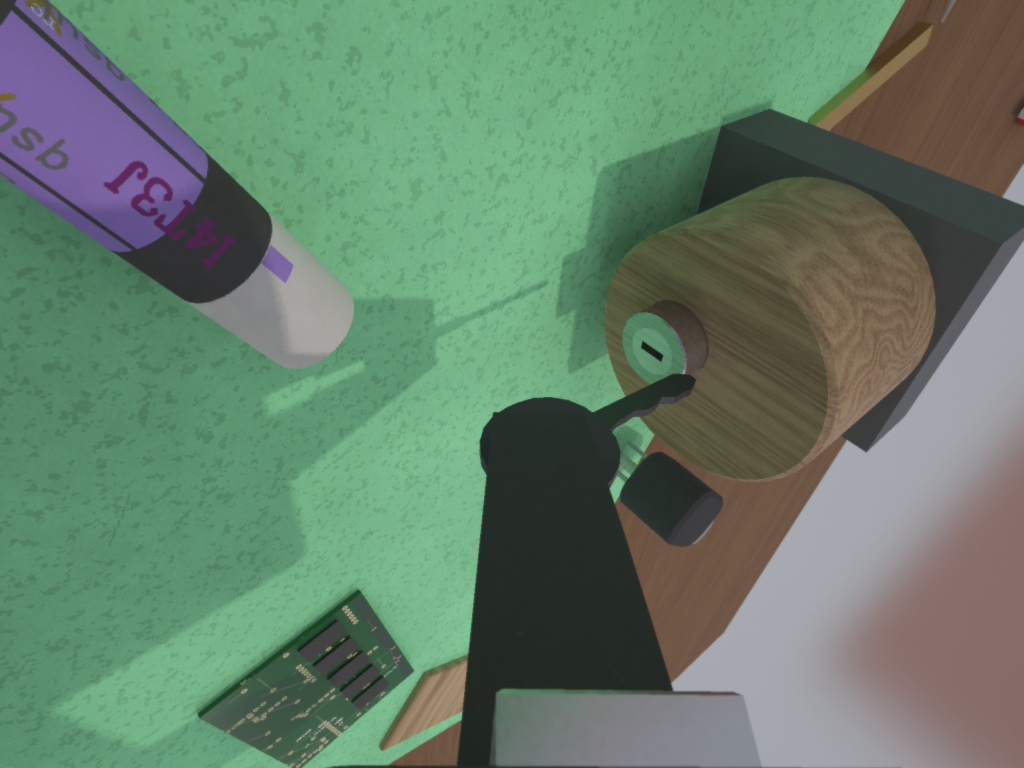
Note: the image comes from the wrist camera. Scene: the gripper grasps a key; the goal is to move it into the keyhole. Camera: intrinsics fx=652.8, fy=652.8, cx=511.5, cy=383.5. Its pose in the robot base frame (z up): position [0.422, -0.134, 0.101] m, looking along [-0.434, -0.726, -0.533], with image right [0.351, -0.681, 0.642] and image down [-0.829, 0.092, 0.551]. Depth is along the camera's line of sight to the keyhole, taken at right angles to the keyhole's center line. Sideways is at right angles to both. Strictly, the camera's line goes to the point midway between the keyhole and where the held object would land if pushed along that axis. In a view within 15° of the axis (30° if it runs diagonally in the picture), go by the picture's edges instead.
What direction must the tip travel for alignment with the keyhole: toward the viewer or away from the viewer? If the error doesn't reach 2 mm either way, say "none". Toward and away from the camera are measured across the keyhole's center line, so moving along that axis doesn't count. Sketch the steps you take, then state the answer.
Tip at (692, 380), keyhole at (652, 351)
Gap along the axis ≈ 4.4 mm
Pushed straight in, it lands at (704, 372)
Its miss has a component of 32.1 px toward the viewer
Scale that way ≈ 2.93 px/mm
Offset = 32.1 / 2.93 = 11.0 mm
Answer: Away
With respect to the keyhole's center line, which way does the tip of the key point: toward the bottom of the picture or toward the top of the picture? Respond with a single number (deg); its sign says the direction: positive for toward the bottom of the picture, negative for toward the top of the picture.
5
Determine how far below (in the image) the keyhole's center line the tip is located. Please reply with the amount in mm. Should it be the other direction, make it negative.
10.8
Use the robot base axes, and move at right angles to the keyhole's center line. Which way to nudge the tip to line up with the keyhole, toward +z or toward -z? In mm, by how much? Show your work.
Move toward the bottom of the picture ≈ -10.8 mm, along [-0.47, -0.20, 0.86]
Move away from the viewer ≈ 11.0 mm, along [-0.79, -0.34, -0.52]
z: -10.8 × 0.86 + 11.0 × -0.52 = -15.0 mm
Answer: -z, 15.0 mm
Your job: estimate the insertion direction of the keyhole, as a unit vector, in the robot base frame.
[0.39, -0.92, 0.00]
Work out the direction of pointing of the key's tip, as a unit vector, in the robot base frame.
[0.39, -0.91, 0.10]
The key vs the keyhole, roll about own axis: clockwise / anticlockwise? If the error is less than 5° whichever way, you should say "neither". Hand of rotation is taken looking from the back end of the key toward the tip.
neither
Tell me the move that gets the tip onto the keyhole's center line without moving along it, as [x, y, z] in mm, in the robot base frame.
[-3.5, -1.5, -14.9]
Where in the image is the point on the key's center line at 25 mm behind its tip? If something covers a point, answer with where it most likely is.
(608, 421)
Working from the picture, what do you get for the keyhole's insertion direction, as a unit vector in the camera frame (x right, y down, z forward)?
[0.76, -0.41, 0.50]
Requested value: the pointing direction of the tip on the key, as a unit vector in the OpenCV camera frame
[0.83, -0.35, 0.44]
